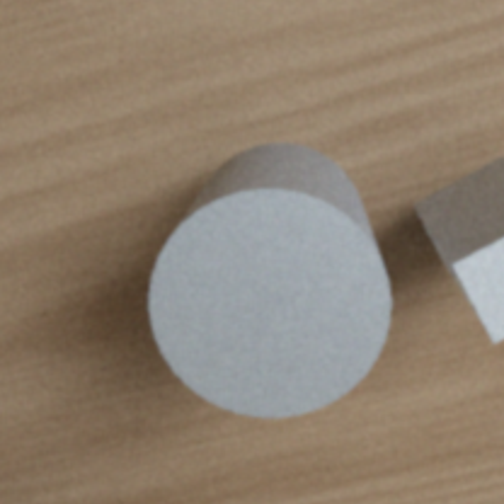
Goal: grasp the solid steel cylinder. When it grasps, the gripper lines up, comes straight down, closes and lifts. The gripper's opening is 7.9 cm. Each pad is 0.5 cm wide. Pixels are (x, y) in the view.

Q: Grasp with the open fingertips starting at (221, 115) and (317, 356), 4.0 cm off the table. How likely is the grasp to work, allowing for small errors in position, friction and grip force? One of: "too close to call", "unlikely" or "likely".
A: too close to call
